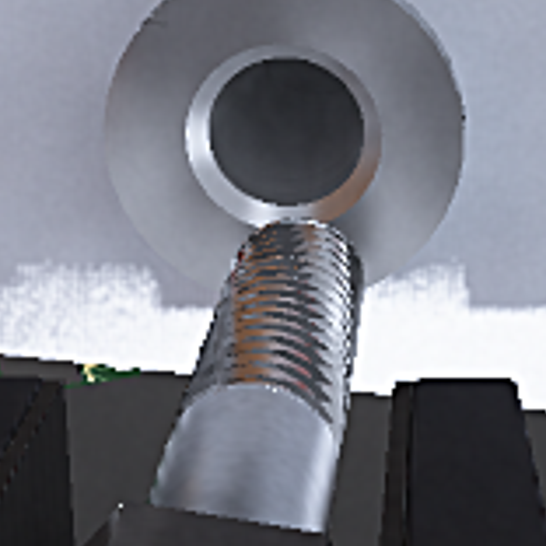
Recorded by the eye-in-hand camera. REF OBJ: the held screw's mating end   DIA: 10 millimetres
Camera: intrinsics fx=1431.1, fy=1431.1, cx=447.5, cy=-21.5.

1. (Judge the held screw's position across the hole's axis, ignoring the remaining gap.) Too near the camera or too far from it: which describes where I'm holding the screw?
Too far from it.

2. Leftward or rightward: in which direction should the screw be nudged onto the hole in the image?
Leftward
